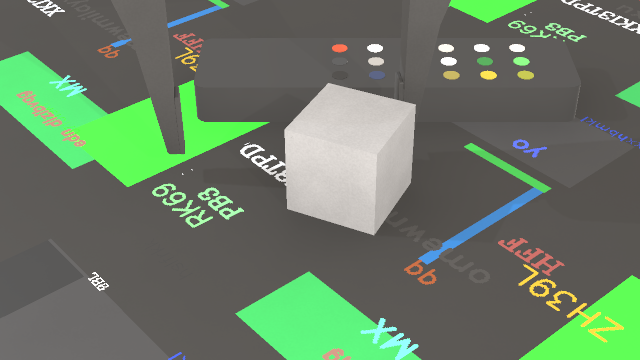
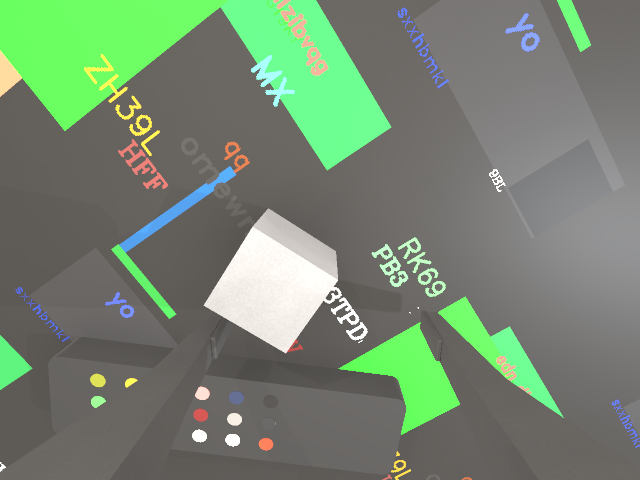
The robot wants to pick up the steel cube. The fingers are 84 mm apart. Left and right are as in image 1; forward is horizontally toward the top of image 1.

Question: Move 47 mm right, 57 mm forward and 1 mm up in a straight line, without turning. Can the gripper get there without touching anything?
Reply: No.
